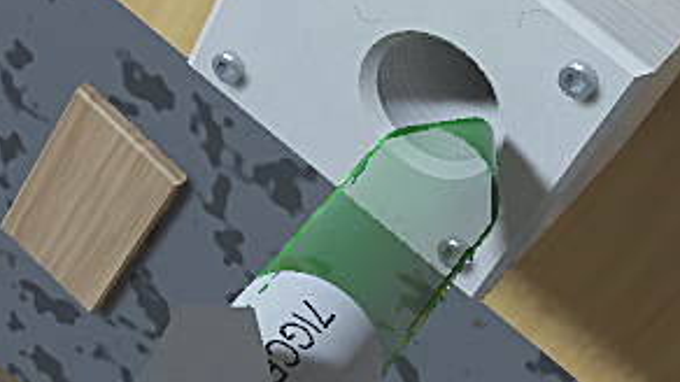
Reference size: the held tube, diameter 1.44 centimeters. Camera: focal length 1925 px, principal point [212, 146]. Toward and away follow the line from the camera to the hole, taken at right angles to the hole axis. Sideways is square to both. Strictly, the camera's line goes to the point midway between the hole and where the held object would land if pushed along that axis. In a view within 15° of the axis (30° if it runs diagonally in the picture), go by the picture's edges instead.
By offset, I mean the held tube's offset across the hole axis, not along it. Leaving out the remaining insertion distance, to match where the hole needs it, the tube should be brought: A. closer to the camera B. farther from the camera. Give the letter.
B

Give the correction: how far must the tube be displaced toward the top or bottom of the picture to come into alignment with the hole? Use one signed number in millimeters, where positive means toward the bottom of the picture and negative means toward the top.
-5.5 mm

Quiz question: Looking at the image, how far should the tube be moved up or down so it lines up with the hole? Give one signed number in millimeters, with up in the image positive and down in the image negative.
+5.5 mm

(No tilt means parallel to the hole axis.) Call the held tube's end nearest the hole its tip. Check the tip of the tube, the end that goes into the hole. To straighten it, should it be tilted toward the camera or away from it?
Toward the camera

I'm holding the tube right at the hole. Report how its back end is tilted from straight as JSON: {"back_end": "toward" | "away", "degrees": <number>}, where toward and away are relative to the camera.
{"back_end": "toward", "degrees": 8}

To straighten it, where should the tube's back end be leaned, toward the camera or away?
It should be leaned away from the camera.
